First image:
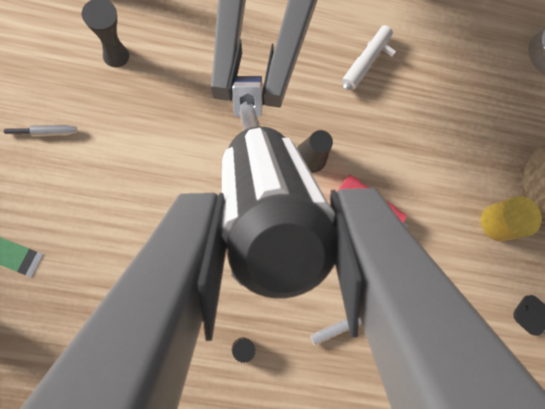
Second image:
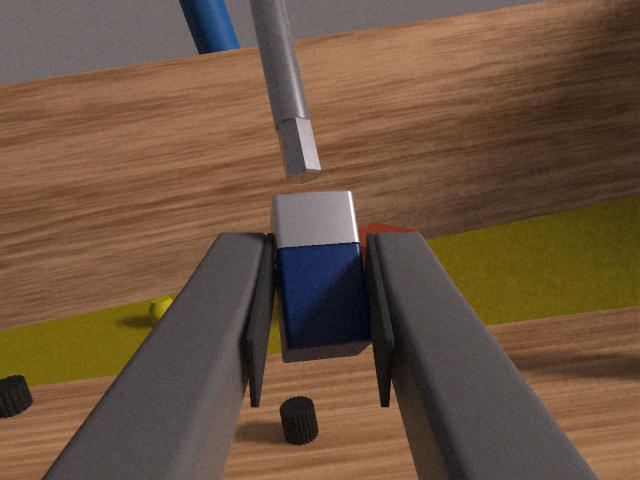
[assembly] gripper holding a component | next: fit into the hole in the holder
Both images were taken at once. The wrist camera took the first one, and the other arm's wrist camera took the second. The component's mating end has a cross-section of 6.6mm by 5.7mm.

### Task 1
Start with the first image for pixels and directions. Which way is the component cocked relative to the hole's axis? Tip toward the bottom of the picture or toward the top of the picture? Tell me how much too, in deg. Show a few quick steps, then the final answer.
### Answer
Tip at [246, 108]
50 mm back along its center line: [253, 134]
If it were straight, that would be at [239, 146]
The difference has a component of 11.8 px toward the top of the picture
At about 2.85 px/mm, that's 11.8 / 2.85 = 4.1 mm
Its tail end leans asin(4.1 / 50) = 5° that way, so its tip points toward the bottom of the picture
=> 5° down
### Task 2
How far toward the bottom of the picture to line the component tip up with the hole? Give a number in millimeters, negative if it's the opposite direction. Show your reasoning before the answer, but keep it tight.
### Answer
Tip at [246, 108], hole at [247, 101]
Gap along the axis ≈ 6.5 mm
Pushed straight in, it lands at [247, 104]
Its miss has a component of 2.8 px toward the bottom of the picture
Scale that way ≈ 2.22 px/mm
Offset = 2.8 / 2.22 = 1.3 mm
=> -1.3
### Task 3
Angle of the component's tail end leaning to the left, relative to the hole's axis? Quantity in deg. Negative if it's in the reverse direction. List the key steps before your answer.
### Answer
Tip at [246, 108]
50 mm back along its center line: [253, 134]
If it were straight, that would be at [239, 146]
The difference has a component of 14.0 px to the right
At about 2.97 px/mm, that's 14.0 / 2.97 = 4.7 mm
Its tail end leans asin(4.7 / 50) = 5° that way, so its tip points to the left
=> -5
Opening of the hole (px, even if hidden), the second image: [308, 209]
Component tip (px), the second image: [304, 177]
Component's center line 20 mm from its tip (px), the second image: [282, 77]
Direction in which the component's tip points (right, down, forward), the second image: [0.20, 0.95, -0.25]
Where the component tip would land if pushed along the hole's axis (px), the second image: [308, 212]
